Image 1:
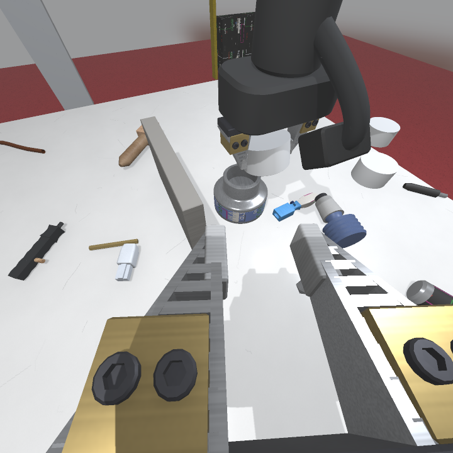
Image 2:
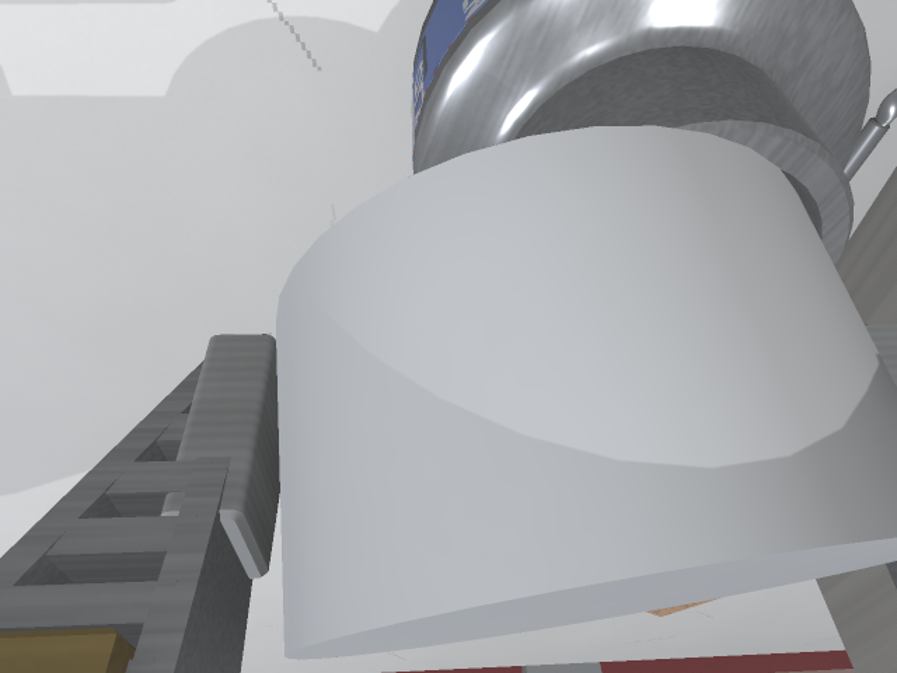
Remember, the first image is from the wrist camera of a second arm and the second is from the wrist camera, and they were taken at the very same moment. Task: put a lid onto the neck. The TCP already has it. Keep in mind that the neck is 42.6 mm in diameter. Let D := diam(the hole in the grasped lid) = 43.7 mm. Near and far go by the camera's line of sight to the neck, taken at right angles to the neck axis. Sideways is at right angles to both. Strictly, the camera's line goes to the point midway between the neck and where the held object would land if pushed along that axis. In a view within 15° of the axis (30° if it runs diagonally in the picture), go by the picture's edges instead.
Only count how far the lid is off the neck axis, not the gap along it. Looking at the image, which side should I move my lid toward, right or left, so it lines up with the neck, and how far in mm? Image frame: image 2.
Right, 15 mm

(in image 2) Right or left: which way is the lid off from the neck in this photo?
It's off to the left.

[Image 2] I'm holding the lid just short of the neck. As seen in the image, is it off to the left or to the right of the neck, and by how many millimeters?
To the left, 15 mm

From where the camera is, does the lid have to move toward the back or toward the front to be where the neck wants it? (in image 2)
back

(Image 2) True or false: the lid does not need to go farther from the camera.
False

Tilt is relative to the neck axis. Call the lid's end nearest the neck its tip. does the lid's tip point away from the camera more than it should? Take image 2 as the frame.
no

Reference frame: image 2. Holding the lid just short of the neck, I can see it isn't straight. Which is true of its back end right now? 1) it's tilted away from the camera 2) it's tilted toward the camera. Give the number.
1

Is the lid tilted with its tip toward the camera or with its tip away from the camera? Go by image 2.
It's tilted 15° with its tip toward the camera.
